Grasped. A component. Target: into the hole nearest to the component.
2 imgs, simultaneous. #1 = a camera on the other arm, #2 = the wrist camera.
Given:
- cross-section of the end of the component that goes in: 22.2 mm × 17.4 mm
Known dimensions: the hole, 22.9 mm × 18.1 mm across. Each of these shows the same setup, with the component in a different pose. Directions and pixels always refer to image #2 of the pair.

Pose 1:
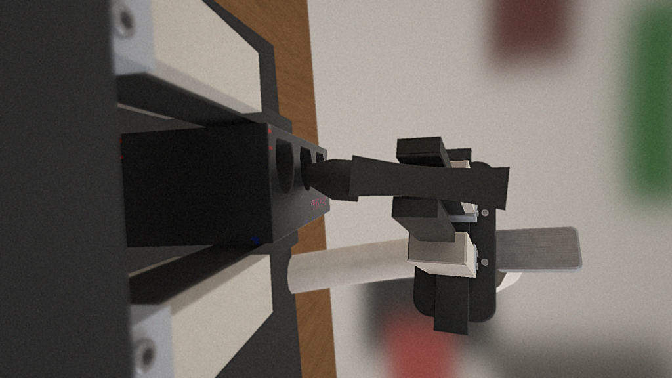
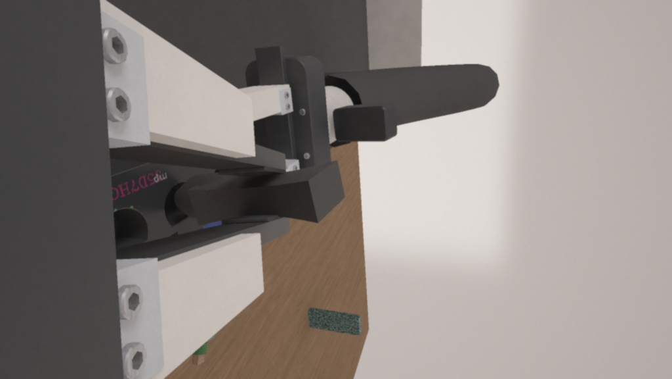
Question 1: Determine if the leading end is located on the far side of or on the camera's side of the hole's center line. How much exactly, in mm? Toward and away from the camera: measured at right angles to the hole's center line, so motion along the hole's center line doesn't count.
camera's side, 1.5 mm
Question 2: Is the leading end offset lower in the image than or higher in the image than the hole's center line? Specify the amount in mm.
higher, 3.2 mm
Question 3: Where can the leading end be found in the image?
[183, 199]
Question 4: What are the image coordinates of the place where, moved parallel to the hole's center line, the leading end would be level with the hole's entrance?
[182, 198]

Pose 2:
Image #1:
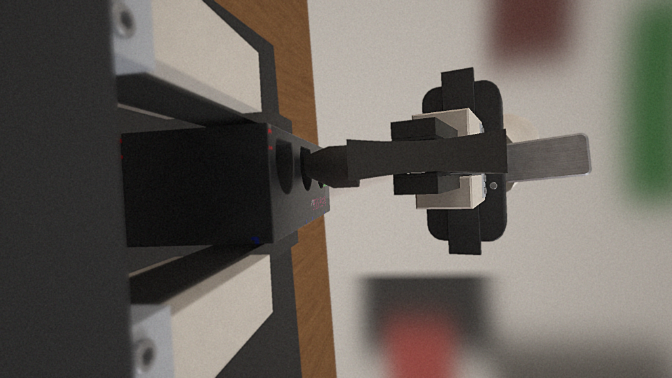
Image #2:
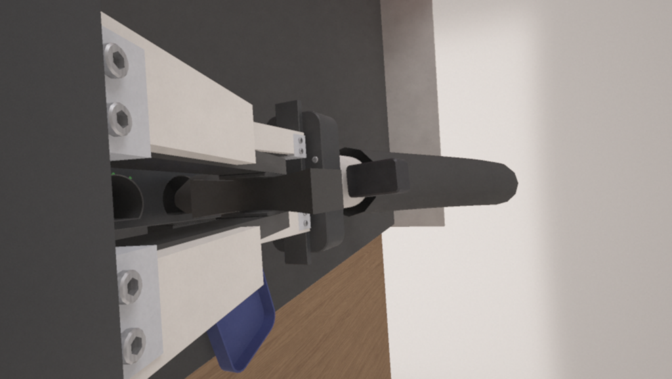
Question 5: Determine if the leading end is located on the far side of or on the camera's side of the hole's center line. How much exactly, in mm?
0.0 mm
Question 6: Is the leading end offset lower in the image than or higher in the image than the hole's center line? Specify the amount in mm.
0.0 mm
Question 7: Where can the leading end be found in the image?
[183, 199]
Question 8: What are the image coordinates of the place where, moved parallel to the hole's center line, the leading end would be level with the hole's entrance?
[183, 199]
